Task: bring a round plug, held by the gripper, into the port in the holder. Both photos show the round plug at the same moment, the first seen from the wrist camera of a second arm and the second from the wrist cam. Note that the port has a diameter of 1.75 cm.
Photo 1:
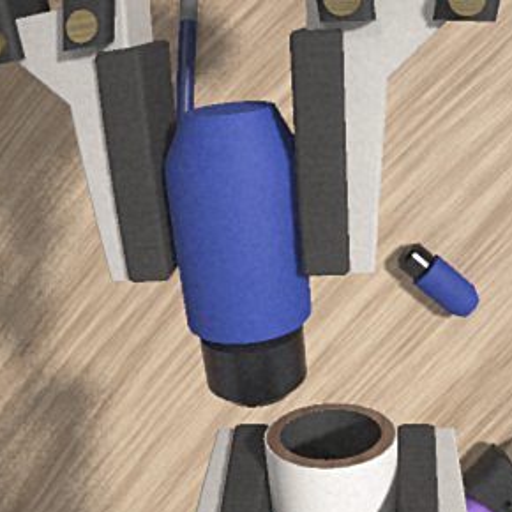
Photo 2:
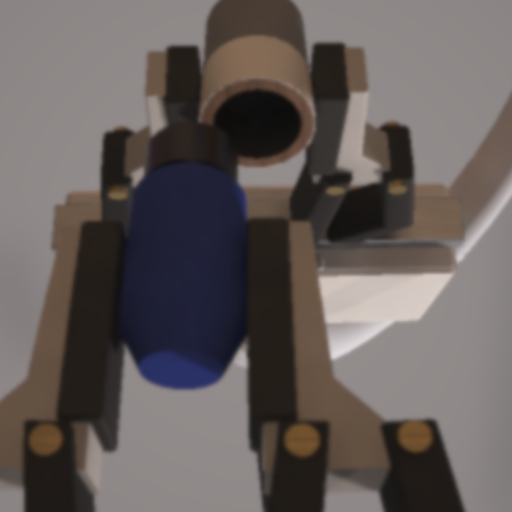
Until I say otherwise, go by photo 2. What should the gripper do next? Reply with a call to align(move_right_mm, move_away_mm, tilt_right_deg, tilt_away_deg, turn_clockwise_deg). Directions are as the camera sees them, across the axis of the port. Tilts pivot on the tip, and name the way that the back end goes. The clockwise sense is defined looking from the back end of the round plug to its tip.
align(12.2, 1.1, 0, -6, 0)
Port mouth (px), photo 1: (330, 433)
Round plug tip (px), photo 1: (258, 388)
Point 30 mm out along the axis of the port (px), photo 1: (322, 262)
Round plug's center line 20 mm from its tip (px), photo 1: (245, 279)
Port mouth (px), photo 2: (257, 125)
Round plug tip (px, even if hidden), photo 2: (192, 144)
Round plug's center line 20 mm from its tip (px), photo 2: (187, 229)
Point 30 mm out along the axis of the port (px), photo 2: (260, 237)
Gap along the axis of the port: 7.8 mm
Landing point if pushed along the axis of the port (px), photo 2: (194, 119)
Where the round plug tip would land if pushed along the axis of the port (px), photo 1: (262, 427)
